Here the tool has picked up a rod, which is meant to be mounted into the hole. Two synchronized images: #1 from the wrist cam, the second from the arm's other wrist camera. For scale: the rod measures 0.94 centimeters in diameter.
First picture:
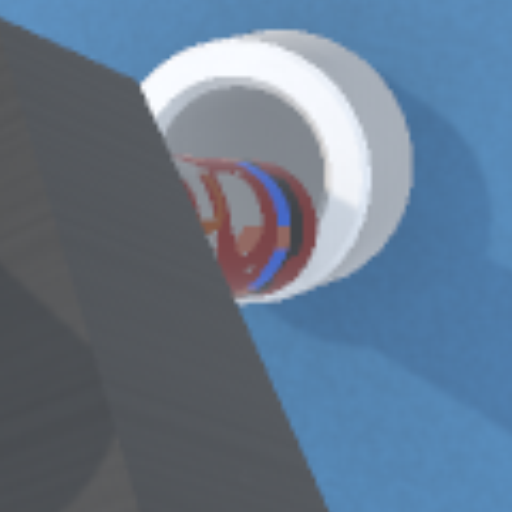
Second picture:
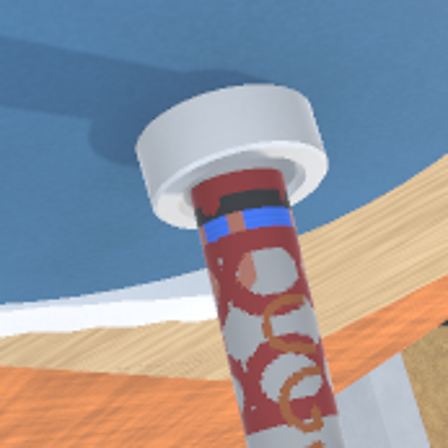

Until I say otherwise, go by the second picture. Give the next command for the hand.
Swing the rod's tail end 4° right and 9° towards the camera, pivoting on its leading end. Shift the rod 3.9 mm away from the camera. Then slide it straight in.
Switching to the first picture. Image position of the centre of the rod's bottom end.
(248, 229)
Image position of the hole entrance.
(233, 173)
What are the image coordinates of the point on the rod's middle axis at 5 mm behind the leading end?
(213, 228)
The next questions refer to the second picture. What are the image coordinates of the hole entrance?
(242, 190)
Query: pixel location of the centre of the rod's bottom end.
(236, 184)
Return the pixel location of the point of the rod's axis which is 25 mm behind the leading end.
(293, 432)
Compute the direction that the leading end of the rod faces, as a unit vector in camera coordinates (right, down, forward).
[-0.23, -0.97, 0.07]
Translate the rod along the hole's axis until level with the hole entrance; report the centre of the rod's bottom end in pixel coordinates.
(234, 175)
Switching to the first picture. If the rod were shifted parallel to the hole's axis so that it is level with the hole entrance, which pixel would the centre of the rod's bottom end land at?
(255, 226)
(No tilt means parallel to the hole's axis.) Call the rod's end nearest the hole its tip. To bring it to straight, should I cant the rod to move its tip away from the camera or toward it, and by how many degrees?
Tip toward the camera, 4°
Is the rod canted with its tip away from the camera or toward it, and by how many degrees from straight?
Tip away from the camera, 4°
